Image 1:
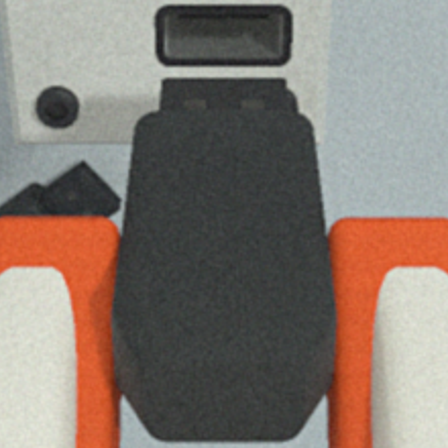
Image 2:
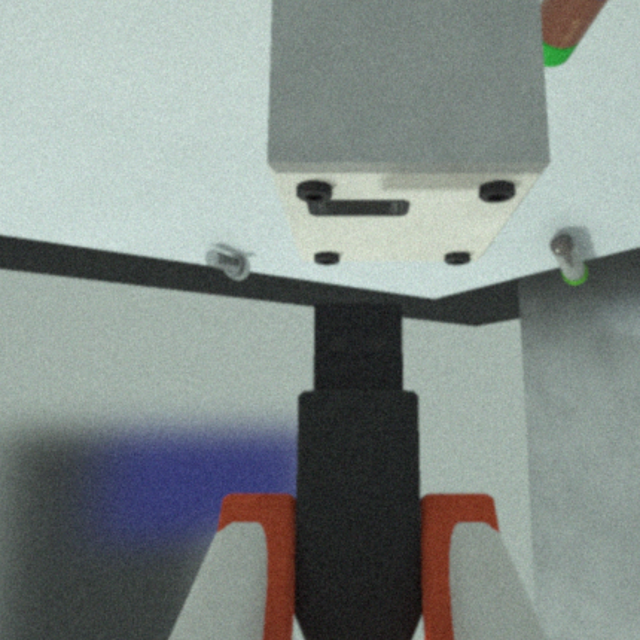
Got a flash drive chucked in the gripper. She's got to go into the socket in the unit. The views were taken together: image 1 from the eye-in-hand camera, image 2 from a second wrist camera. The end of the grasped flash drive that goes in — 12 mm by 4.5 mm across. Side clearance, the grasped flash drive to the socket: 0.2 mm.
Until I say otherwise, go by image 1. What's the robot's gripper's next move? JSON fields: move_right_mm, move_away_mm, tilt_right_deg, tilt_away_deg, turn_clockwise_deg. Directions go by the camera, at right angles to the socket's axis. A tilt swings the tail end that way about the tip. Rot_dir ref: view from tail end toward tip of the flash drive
{"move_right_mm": 0.0, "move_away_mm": 0.0, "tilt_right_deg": 0, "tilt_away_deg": 0, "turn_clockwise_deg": 0}
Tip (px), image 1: [224, 98]
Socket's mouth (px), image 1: [223, 36]
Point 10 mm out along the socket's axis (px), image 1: [223, 78]
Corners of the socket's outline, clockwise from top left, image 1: [164, 14], [283, 14], [281, 58], [165, 58]
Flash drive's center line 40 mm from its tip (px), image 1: [223, 357]
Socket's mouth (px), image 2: [358, 208]
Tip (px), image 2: [358, 305]
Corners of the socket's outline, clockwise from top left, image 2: [314, 202], [402, 202], [400, 213], [316, 213]
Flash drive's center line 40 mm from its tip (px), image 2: [358, 614]
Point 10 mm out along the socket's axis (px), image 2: [358, 275]
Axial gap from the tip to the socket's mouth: 14.3 mm
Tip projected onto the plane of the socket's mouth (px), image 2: [358, 208]
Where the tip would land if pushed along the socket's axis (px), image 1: [224, 36]
